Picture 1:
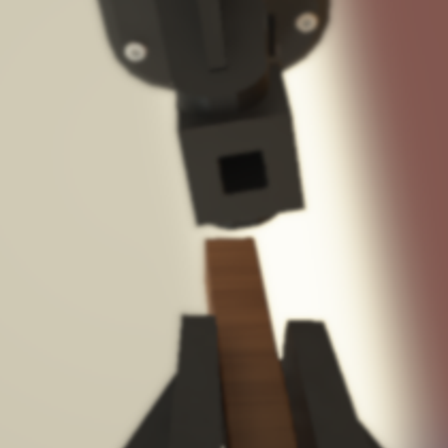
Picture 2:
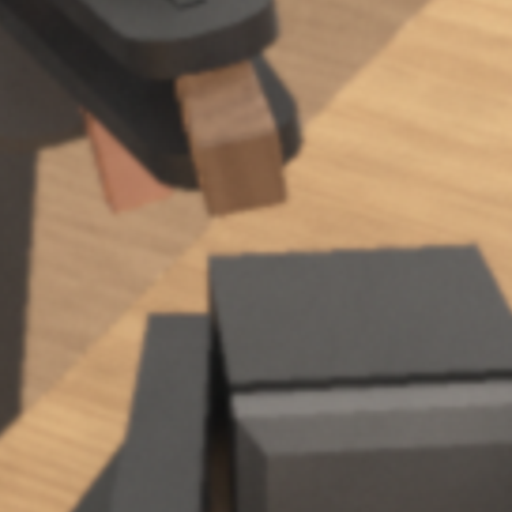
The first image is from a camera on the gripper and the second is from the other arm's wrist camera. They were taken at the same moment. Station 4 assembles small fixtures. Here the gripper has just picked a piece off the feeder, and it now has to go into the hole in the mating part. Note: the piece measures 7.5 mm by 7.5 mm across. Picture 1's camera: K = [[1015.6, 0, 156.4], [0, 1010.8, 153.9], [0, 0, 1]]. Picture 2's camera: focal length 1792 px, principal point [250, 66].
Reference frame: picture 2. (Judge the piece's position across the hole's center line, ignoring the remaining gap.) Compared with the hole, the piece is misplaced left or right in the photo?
Left
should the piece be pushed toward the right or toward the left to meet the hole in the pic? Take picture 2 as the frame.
toward the right
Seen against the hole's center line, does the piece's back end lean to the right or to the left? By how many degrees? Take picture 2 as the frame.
Left, 1°
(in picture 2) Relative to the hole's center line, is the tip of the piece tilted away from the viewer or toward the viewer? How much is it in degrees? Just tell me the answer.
Toward, 2°
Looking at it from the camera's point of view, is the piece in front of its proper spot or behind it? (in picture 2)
front
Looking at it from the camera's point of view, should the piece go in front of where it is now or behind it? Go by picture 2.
behind
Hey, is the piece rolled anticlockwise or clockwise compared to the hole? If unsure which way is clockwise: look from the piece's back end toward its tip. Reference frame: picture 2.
Clockwise
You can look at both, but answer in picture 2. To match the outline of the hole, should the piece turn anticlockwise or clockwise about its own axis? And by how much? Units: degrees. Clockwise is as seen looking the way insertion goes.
Anticlockwise, 9°
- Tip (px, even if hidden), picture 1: [229, 256]
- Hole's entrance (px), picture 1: [243, 173]
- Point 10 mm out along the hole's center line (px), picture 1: [247, 204]
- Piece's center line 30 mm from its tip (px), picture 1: [251, 400]
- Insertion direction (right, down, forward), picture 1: [0.01, -0.49, 0.87]
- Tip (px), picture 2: [242, 174]
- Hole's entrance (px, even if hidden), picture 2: [340, 367]
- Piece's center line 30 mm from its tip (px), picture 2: [211, 75]
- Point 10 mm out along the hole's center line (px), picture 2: [321, 307]
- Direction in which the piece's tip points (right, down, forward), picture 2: [0.11, 0.29, -0.95]
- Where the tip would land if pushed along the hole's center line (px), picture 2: [281, 329]
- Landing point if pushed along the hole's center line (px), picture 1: [219, 154]
